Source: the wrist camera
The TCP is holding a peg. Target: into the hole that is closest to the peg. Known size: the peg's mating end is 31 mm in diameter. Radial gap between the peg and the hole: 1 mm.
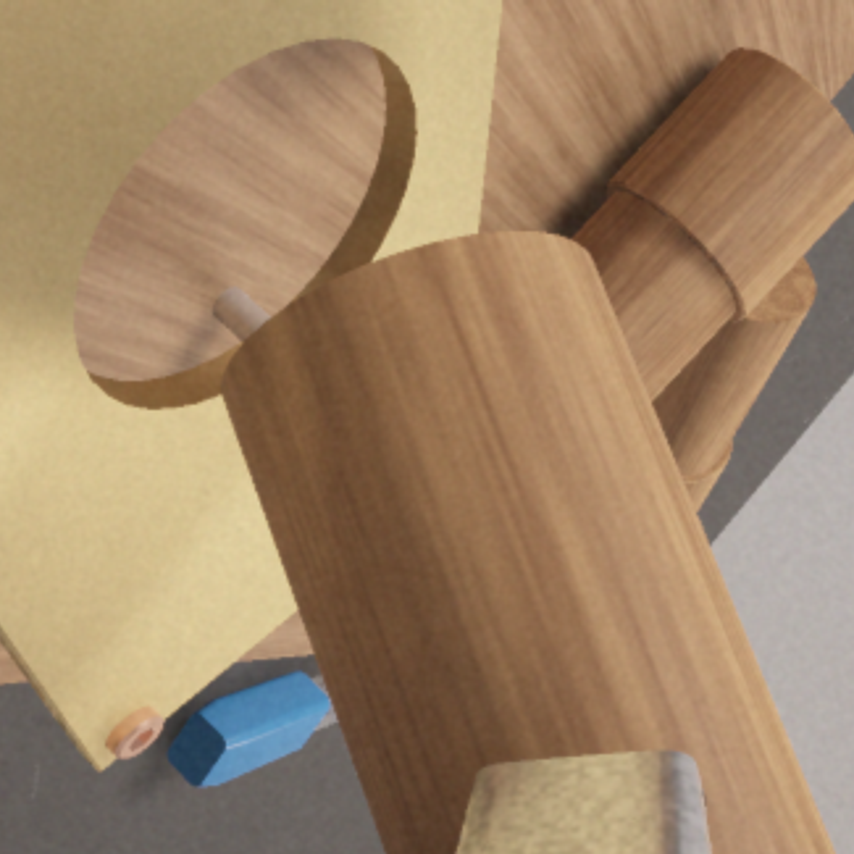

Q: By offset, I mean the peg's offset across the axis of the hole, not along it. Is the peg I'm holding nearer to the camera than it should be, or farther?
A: It's farther than it should be.
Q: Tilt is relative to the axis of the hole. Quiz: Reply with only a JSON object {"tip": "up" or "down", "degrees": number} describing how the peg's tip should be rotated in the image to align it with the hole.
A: {"tip": "down", "degrees": 25}
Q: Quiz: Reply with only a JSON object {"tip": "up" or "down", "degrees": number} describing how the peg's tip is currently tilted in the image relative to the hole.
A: {"tip": "up", "degrees": 25}
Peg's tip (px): [413, 340]
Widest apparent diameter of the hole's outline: 439 px
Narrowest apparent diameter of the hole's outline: 247 px
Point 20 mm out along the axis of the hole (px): [444, 408]
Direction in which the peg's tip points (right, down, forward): [-0.36, -0.92, 0.14]
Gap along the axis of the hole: 11.9 mm
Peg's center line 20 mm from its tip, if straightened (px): [595, 506]
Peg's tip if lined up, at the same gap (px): [367, 338]
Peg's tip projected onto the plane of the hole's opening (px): [310, 248]
